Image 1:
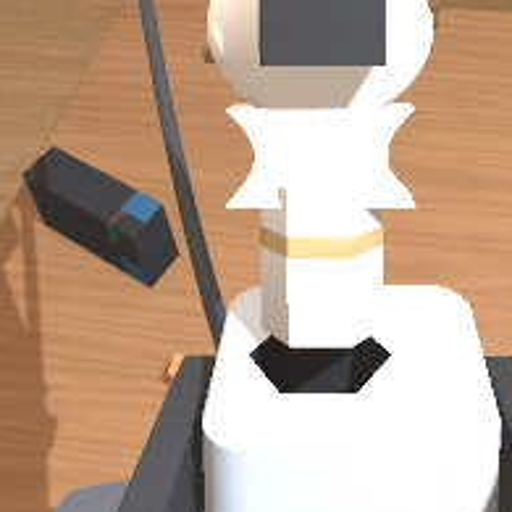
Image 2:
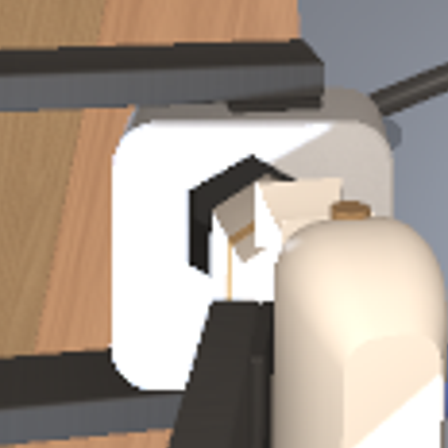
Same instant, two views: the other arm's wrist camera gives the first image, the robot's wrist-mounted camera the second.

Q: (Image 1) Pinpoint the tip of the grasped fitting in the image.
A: [322, 329]

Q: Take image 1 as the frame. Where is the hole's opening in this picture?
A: [319, 354]

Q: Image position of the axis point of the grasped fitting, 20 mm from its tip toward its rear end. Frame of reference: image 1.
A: [321, 196]

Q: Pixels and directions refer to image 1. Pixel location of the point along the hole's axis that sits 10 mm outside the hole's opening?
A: [319, 292]

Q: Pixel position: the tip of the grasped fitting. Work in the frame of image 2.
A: [264, 235]

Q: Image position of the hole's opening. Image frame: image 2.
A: [250, 226]

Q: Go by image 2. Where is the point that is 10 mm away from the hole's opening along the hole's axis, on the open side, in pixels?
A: [249, 251]

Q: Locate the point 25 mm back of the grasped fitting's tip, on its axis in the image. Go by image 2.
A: [308, 303]

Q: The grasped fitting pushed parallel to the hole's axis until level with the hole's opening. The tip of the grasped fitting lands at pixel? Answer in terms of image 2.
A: [265, 228]

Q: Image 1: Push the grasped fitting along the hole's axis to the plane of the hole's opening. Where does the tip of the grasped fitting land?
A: [322, 346]

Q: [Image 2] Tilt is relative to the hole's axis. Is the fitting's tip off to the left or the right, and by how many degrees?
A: The left, 13°

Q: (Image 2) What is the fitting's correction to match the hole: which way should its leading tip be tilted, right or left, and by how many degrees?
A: Right, 13 degrees

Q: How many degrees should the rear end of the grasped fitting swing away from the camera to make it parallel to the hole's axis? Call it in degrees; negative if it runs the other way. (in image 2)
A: 1

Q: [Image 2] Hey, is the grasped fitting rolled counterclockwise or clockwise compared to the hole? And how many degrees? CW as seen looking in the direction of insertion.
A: 0 degrees
